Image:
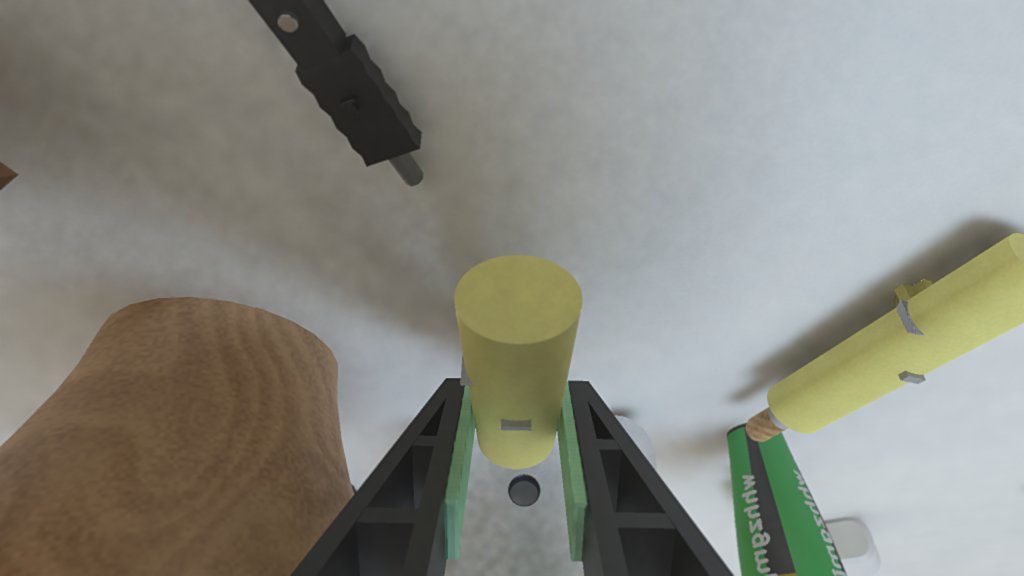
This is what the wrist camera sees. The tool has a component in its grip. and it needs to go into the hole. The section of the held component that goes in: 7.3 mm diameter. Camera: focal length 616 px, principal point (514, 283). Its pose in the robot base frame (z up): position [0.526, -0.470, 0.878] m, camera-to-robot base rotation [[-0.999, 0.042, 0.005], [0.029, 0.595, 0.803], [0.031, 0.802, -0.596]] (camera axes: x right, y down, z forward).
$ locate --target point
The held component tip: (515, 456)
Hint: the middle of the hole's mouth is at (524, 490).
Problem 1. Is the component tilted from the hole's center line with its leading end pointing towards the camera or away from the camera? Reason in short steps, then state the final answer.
Leading end at (515, 456)
50 mm back along its center line: (517, 384)
If it were straight, that would be at (515, 359)
The difference has a component of 24.7 px towards the camera
At about 4.74 px/mm, that's 24.7 / 4.74 = 5.2 mm
Its tail end leans asin(5.2 / 50) = 6° that way, so its leading end points away from the camera
So: away

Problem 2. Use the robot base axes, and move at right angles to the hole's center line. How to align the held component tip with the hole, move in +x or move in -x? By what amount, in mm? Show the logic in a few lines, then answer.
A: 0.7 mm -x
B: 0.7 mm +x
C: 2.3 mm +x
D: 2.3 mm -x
Move right ≈ 2.4 mm, along [-1.00, 0.03, 0.05]
Move away from the camera ≈ -1.9 mm, along [-0.05, 0.00, -1.00]
x: 2.4 × -1.0 + -1.9 × -0.05 = -2.3 mm
So: D

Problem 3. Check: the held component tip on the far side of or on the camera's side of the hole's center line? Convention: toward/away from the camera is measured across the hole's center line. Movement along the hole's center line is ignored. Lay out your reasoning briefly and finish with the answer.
Leading end at (515, 456), hole at (524, 490)
Gap along the axis ≈ 20.1 mm
Pushed straight in, it lands at (515, 483)
Its miss has a component of 6.8 px away from the camera
Scale that way ≈ 3.57 px/mm
Offset = 6.8 / 3.57 = 1.9 mm
So: far side

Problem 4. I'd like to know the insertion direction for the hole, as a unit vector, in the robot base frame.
[0.03, 1.00, 0.00]

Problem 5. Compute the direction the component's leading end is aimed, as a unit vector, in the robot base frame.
[0.03, 0.99, -0.10]

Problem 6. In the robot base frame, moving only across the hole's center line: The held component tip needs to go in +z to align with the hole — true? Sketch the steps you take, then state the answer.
Move right ≈ 2.4 mm, along [-1.00, 0.03, 0.05]
Move away from the camera ≈ -1.9 mm, along [-0.05, 0.00, -1.00]
z: 2.4 × 0.05 + -1.9 × -1.0 = 2.0 mm
So: yes

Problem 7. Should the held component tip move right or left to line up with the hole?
right

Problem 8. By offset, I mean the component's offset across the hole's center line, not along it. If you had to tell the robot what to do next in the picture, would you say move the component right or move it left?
I'd say move it right.

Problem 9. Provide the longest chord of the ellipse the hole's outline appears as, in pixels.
30

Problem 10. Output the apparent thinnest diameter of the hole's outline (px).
29

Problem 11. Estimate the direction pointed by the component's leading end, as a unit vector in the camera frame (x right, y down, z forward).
[0.00, 0.51, 0.86]

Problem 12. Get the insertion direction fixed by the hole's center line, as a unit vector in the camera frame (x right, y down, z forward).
[0.00, 0.60, 0.80]
